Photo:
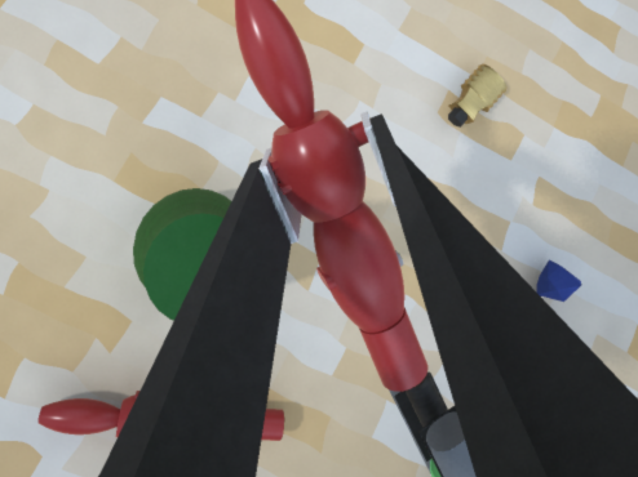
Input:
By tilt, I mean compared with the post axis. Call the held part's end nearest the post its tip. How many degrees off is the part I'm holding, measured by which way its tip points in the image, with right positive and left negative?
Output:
-3°

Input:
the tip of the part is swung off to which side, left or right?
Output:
left

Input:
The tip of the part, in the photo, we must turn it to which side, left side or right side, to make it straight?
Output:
right

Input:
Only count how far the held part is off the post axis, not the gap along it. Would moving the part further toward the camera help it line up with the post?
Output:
No

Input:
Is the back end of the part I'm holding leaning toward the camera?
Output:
No.
